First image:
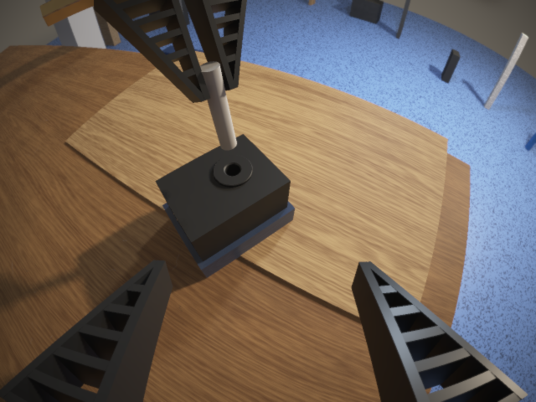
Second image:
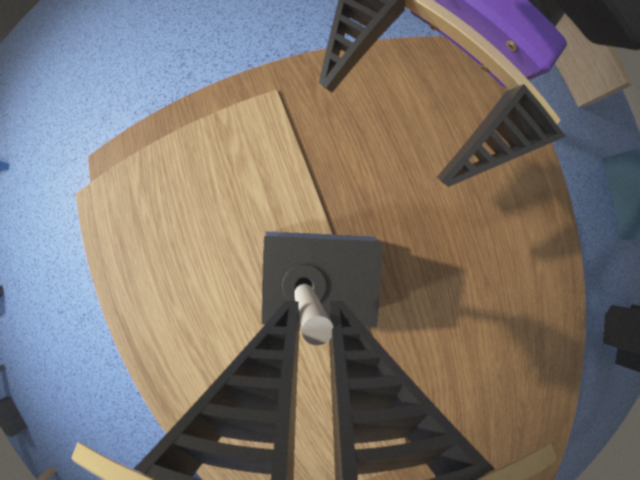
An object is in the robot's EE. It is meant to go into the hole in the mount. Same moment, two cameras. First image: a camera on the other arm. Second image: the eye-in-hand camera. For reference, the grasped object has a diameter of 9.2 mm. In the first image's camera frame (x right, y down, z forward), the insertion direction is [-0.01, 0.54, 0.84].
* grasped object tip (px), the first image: [228, 144]
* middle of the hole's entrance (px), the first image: [232, 169]
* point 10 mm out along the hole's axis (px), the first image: [230, 158]
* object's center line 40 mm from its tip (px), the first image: [213, 83]
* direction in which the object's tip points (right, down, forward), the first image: [0.07, 0.52, 0.85]
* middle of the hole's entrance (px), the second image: [304, 286]
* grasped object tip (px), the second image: [304, 293]
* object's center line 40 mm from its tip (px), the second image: [313, 320]
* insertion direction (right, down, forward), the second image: [-0.06, 0.02, 1.00]
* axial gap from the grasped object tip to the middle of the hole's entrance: 21.7 mm
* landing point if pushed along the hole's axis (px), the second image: [304, 286]
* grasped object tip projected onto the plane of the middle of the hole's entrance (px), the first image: [232, 169]
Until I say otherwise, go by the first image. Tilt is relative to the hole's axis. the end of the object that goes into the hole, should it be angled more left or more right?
left
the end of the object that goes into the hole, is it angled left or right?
right
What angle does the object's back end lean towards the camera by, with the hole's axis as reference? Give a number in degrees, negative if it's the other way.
0.5
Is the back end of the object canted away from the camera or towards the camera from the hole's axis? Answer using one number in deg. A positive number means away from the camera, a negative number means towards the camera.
-0.5
